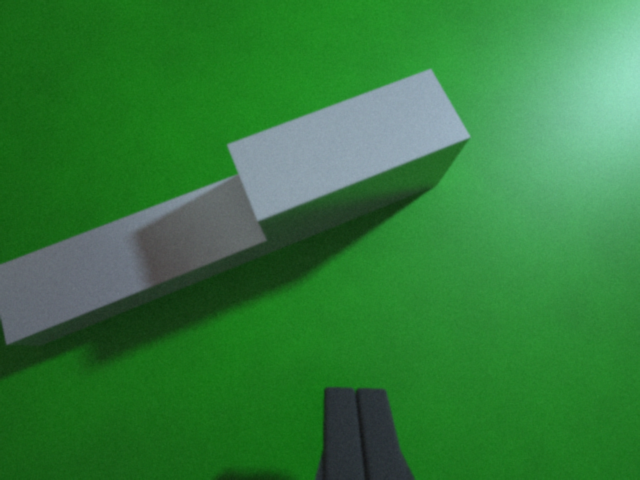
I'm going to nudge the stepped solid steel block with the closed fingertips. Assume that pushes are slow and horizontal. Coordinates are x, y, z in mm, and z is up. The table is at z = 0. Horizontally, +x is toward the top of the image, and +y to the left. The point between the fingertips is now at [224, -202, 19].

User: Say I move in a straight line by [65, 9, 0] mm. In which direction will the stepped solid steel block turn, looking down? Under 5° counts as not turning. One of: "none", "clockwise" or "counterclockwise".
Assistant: counterclockwise
